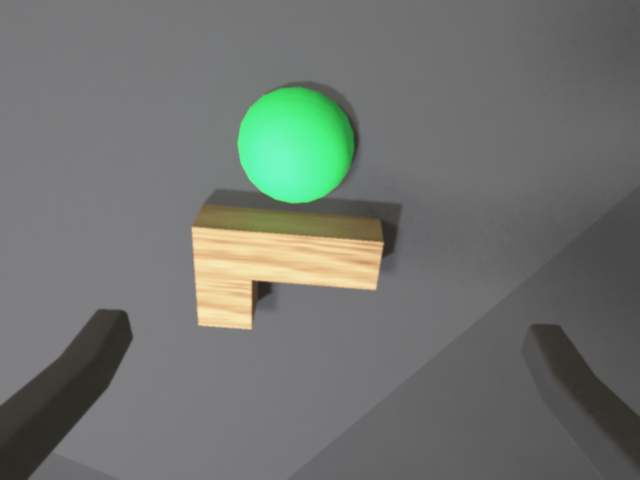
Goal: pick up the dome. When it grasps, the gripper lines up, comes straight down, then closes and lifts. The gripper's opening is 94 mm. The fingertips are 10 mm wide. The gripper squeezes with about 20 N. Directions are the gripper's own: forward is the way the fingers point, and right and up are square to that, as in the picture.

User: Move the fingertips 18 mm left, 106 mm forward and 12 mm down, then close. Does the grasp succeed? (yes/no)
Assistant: no

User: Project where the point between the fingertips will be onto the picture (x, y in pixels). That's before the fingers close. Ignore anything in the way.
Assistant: (289, 182)

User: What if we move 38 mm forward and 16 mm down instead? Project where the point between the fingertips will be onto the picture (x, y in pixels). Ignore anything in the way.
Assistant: (327, 289)

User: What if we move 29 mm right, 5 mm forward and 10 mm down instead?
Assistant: (437, 353)

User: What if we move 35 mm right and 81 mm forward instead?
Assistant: (424, 187)

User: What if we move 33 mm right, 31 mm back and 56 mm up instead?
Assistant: (590, 182)

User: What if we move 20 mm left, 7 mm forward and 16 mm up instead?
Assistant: (243, 258)

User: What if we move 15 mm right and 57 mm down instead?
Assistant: (371, 477)
